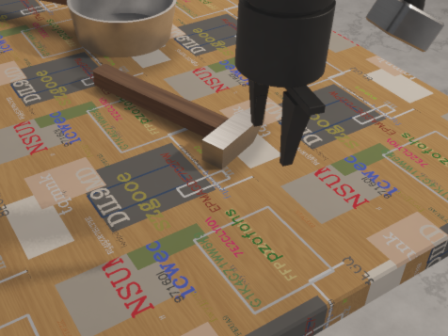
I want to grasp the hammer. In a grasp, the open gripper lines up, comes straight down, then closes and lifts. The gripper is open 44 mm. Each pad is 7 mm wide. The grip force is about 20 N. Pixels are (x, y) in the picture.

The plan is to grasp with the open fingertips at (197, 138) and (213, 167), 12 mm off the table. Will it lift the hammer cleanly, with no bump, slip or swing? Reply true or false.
false
